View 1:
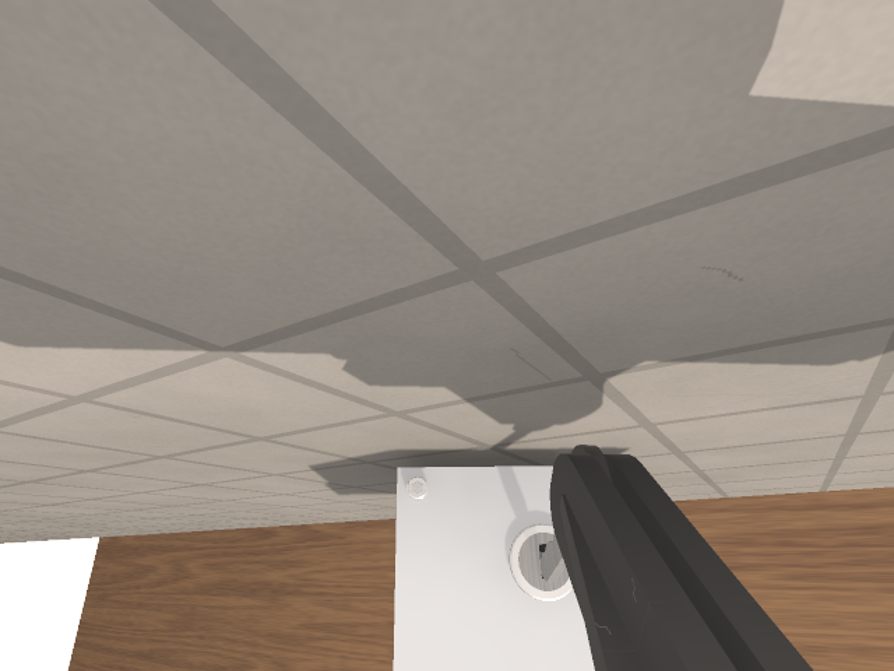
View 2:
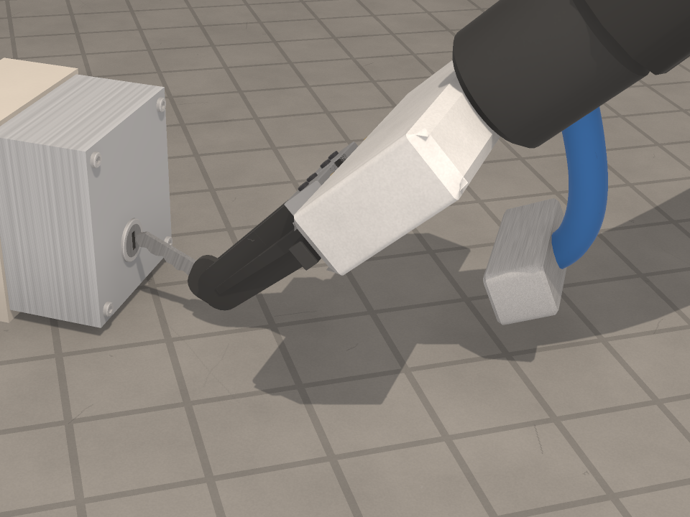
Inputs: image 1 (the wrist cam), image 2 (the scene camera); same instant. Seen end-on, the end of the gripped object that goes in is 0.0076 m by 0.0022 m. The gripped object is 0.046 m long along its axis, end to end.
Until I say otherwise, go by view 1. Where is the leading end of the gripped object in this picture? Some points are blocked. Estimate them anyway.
(545, 570)

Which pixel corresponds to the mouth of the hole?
(545, 561)

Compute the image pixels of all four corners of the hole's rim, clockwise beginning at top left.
(538, 544), (548, 544), (552, 578), (541, 578)

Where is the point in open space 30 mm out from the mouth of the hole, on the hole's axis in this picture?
(577, 561)

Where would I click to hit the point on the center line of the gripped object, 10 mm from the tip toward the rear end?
(555, 554)

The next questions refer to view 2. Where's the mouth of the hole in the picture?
(133, 240)

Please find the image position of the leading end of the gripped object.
(137, 235)

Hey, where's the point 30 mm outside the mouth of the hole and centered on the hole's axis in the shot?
(203, 253)

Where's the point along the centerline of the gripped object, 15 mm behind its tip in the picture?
(169, 254)

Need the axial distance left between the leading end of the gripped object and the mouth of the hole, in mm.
1

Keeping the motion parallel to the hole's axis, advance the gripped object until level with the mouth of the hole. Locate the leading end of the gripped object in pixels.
(133, 235)

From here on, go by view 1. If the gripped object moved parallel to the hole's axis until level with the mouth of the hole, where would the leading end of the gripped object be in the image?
(544, 570)

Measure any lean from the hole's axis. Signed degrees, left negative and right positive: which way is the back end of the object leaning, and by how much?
+4°

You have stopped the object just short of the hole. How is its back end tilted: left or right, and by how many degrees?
Right, 4°

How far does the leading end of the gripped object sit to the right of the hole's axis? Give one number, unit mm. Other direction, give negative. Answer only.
-1

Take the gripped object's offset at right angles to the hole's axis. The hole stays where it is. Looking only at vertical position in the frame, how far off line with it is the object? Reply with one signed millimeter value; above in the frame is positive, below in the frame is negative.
-2 mm

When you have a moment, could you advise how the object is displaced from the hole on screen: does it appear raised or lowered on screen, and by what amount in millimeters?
Lowered, 2 mm

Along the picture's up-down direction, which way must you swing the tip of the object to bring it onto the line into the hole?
Upward

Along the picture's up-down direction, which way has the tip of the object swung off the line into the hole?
Downward

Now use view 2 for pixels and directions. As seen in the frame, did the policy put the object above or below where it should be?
Above
